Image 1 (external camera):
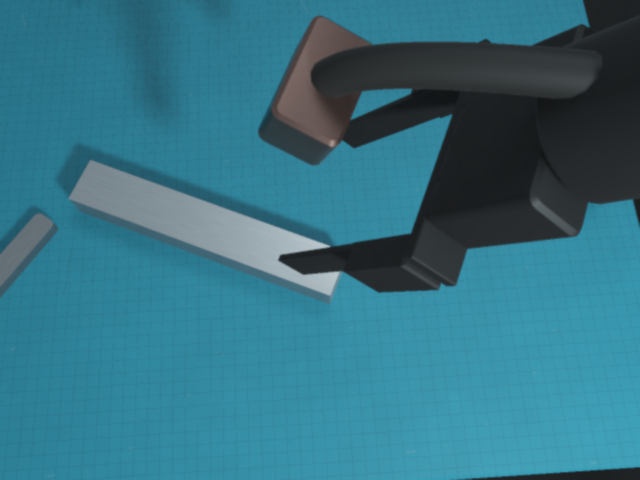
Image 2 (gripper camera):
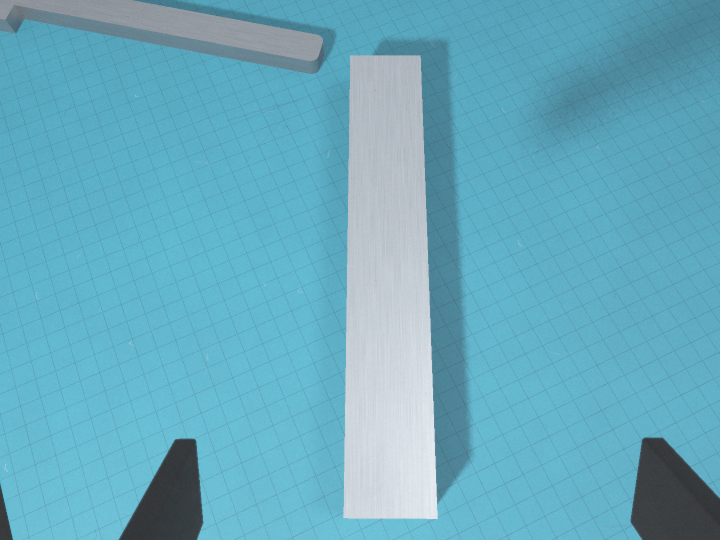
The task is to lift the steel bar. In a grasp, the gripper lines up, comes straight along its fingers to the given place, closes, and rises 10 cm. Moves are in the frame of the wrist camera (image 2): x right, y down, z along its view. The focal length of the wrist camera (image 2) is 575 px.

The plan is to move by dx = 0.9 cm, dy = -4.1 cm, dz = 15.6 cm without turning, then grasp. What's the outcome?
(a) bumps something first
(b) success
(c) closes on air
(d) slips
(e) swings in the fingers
b

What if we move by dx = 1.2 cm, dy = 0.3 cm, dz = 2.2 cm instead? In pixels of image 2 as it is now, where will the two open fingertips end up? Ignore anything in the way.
(287, 454) and (639, 453)

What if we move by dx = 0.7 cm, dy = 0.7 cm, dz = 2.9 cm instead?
(271, 464) and (605, 463)
